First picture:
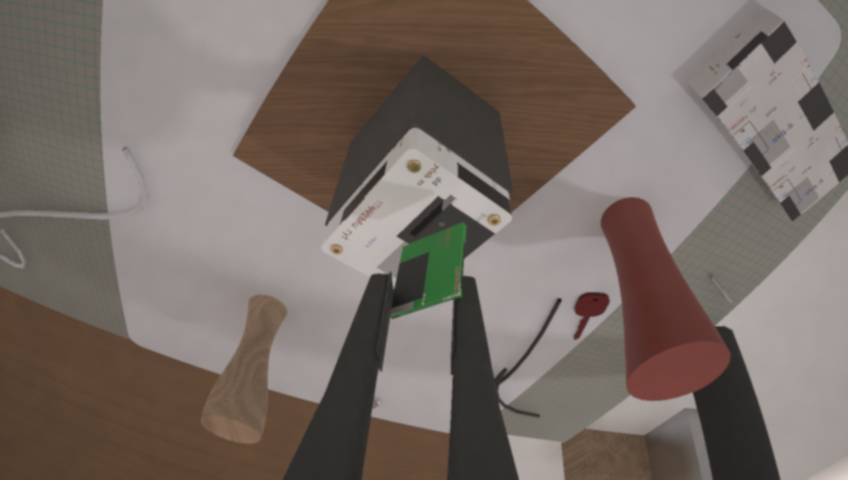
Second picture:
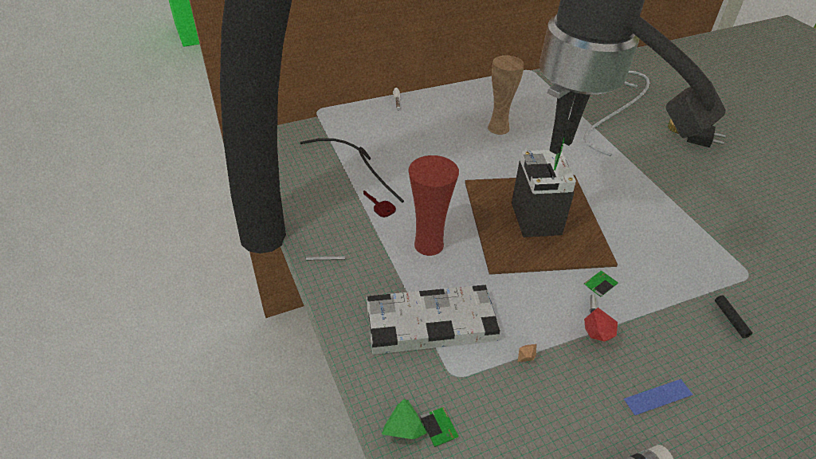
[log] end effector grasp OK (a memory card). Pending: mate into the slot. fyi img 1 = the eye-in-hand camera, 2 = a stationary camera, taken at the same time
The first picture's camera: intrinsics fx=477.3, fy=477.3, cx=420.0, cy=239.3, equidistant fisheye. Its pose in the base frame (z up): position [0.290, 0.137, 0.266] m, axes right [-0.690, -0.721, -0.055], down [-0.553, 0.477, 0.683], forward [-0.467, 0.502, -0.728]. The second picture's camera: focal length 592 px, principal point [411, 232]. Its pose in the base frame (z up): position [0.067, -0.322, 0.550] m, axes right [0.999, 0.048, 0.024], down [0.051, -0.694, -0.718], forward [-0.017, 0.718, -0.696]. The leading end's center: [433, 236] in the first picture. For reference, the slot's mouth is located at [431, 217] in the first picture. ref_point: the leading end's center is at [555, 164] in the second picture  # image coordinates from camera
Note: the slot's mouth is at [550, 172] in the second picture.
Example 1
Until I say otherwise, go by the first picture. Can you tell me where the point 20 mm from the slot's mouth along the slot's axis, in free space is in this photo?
[429, 256]
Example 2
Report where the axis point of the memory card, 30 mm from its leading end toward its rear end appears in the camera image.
[424, 301]
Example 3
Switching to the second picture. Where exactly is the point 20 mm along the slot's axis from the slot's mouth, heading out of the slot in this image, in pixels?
[553, 158]
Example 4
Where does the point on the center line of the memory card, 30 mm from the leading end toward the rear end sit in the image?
[562, 142]
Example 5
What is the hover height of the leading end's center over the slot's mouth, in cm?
1.45 cm
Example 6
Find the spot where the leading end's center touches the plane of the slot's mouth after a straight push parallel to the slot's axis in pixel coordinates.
[552, 174]
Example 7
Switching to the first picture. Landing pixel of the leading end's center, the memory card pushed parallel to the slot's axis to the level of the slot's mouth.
[435, 209]
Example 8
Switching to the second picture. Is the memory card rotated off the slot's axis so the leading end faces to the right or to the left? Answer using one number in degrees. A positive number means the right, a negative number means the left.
-4
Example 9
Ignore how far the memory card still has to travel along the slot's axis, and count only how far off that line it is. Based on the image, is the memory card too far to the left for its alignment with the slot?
No
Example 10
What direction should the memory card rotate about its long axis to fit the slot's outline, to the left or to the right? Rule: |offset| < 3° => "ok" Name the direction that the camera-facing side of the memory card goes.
Right
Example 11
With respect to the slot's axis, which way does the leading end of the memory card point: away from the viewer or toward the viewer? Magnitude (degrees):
Toward, 2°
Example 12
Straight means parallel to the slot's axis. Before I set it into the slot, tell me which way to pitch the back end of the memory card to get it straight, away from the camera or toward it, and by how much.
Toward the camera by 2°
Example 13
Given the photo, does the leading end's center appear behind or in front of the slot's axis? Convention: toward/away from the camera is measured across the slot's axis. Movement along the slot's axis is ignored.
In front
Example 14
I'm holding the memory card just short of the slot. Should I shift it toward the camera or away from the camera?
I should shift it away from the camera.
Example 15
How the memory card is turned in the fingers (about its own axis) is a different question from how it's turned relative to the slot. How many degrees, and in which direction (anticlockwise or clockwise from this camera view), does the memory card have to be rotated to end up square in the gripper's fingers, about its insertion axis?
30°, clockwise
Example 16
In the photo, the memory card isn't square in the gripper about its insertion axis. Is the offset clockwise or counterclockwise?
Counterclockwise
